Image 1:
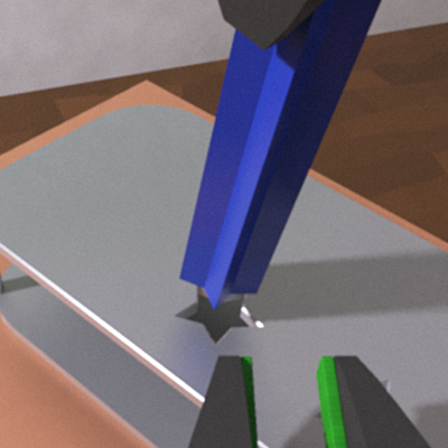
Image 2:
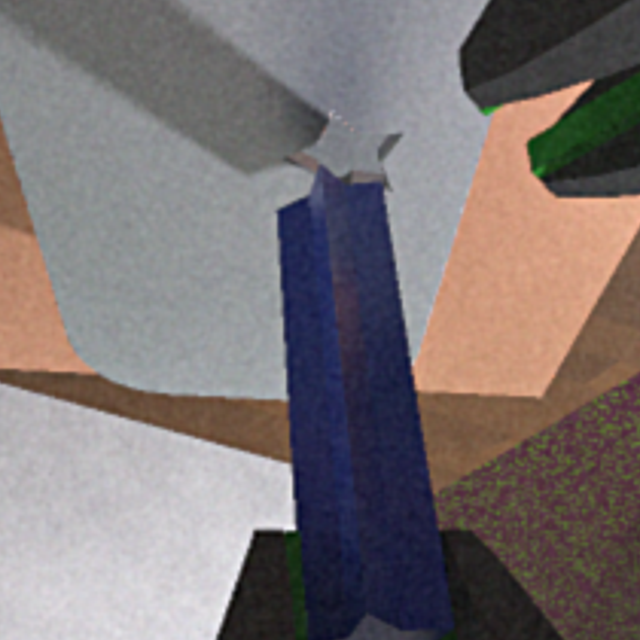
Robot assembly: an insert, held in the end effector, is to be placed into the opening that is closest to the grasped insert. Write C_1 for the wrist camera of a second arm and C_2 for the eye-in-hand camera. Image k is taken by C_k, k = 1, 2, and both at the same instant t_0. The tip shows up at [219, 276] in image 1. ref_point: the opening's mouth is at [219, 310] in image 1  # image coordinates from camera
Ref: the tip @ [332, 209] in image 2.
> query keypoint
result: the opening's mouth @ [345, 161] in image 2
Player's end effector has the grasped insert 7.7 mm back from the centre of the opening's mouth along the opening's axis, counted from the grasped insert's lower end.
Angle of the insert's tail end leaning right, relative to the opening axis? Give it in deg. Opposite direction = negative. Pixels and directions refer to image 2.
+6
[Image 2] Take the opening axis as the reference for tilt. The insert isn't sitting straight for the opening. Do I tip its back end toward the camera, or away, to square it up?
Away
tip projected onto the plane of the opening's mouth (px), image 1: [216, 301]
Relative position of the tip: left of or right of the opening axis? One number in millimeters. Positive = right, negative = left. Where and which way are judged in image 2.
-1.8
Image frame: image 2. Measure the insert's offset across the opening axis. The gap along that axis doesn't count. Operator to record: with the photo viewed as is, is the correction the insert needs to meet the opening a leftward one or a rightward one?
Rightward
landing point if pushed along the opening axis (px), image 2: [333, 171]
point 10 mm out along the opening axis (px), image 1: [223, 277]
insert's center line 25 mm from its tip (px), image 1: [245, 195]
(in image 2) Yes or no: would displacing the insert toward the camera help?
Yes
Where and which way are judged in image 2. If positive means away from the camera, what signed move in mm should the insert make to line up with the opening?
-2.2 mm
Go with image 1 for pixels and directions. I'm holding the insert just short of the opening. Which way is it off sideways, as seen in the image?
Left.
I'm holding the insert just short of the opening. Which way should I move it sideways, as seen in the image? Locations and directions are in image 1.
Right.
